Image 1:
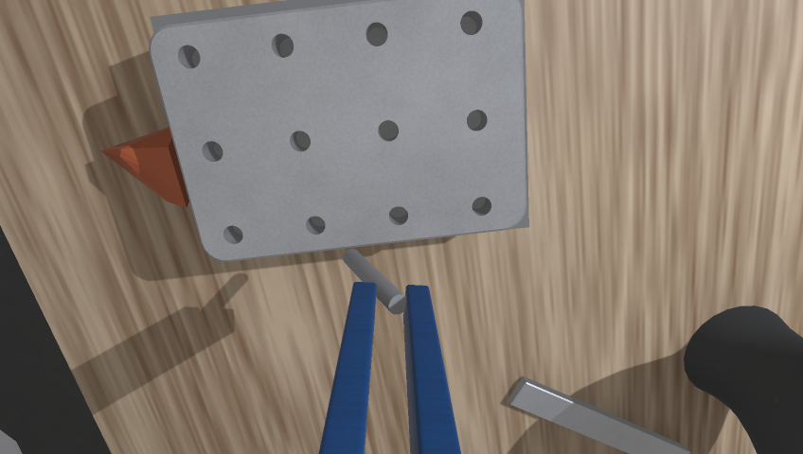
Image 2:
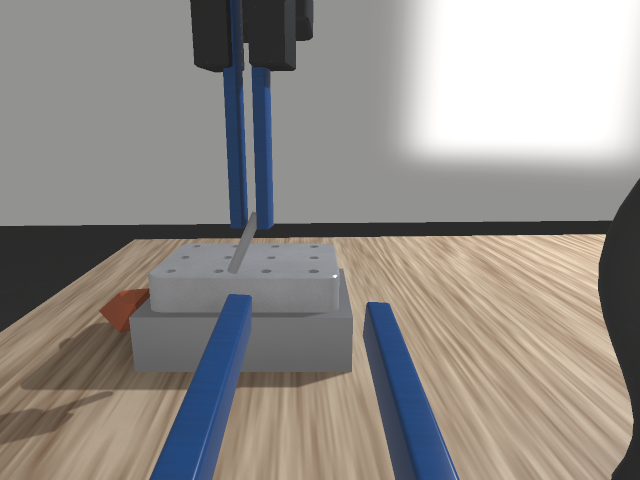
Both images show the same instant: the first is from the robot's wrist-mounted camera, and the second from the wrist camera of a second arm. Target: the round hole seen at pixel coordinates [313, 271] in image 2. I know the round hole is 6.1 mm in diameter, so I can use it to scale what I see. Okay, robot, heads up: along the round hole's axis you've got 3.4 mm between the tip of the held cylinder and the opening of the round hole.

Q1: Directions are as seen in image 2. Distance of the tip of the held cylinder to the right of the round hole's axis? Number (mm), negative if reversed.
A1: -43.5

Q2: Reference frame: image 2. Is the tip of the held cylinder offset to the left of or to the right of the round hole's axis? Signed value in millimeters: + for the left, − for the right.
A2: +43.5

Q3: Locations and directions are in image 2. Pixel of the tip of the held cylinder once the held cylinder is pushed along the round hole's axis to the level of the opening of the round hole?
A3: [232, 277]

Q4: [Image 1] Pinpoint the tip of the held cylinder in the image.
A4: [351, 256]

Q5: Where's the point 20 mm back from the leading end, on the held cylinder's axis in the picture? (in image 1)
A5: [375, 281]

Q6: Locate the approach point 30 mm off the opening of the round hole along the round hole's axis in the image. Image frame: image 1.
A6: [507, 236]

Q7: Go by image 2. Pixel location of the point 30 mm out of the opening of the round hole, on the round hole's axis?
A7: [313, 218]

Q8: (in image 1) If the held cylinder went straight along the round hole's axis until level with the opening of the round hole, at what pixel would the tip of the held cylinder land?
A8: [352, 252]

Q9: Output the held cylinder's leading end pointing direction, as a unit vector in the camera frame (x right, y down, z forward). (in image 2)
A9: [-0.42, 0.86, 0.27]

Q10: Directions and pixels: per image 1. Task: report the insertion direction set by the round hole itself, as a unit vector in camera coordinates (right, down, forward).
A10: [-0.02, -0.30, 0.95]

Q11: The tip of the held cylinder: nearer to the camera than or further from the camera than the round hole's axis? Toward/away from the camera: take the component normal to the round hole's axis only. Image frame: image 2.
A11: nearer

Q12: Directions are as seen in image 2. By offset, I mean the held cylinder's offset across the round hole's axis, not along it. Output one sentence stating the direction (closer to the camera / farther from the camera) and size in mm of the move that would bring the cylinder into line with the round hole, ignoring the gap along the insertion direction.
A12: Move it 6.2 mm farther from the camera.

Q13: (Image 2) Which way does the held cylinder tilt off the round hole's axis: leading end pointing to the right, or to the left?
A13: left

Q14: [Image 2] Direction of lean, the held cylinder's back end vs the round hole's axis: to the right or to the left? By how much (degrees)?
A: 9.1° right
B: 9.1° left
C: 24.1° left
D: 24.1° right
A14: D

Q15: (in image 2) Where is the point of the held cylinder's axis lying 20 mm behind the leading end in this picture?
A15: [246, 238]

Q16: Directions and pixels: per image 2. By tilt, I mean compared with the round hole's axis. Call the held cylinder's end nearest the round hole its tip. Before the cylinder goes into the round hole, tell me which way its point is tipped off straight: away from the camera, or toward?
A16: Away

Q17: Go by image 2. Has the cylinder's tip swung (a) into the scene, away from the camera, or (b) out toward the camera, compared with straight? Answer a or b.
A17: a

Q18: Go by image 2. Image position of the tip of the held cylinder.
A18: [232, 271]

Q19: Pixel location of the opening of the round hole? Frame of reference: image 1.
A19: [481, 206]
